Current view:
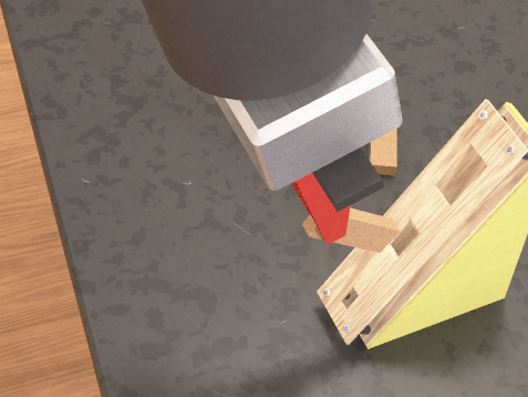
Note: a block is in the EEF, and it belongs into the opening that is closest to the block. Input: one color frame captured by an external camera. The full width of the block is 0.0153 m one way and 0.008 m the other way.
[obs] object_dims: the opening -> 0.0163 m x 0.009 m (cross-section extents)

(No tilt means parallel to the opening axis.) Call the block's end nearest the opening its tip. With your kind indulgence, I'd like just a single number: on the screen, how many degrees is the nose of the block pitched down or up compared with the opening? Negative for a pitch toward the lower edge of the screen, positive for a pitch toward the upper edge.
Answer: -3.1°

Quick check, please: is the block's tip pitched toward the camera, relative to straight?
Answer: Yes

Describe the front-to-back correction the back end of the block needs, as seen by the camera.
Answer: Leaning toward the camera

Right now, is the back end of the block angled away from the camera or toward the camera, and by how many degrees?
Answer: Away from the camera, 2.6 degrees
